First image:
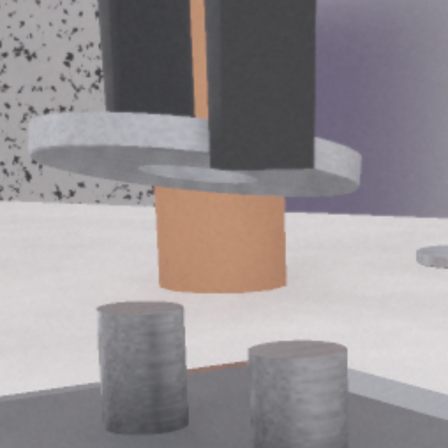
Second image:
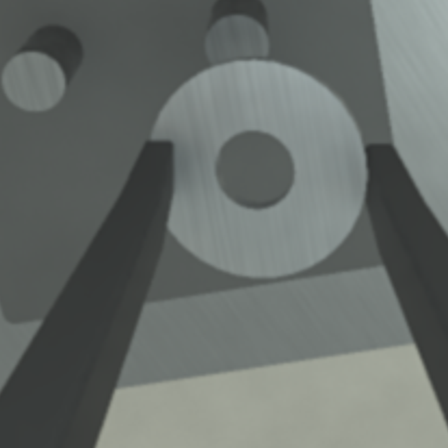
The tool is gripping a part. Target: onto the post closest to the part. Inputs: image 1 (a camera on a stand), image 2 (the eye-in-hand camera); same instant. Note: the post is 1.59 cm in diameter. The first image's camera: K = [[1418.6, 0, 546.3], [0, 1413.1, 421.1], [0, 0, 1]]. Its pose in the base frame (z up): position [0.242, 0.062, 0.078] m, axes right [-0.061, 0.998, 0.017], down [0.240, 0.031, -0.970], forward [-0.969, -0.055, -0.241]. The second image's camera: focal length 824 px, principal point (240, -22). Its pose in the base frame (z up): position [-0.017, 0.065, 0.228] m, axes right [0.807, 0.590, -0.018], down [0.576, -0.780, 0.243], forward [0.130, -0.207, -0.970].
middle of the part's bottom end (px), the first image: (198, 174)

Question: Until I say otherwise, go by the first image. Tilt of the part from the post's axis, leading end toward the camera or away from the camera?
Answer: toward

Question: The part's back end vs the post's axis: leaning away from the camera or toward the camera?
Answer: away
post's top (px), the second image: (236, 45)
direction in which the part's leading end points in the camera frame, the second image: [0.16, -0.09, 0.98]
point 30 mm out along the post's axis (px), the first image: (293, 162)

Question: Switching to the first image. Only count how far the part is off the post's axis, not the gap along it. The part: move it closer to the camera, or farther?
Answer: Farther

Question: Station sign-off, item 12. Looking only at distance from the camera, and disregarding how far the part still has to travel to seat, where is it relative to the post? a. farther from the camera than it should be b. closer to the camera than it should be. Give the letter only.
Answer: b

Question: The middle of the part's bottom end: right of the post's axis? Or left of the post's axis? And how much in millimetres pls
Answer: left, 14.2 mm

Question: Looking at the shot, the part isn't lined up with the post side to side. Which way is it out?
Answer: Left
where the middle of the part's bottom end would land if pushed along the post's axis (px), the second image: (257, 110)
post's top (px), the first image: (297, 349)
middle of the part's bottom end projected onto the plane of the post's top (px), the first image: (206, 365)
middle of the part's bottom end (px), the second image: (257, 163)
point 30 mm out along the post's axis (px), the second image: (233, 91)
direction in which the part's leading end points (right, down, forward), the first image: [-0.07, 1.00, 0.04]
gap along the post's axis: 28.8 mm

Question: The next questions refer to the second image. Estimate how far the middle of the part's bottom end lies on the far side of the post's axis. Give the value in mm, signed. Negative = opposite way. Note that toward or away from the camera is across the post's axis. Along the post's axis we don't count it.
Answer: 17.1

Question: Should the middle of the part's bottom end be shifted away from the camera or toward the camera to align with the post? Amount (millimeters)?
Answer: toward, 17.1 mm
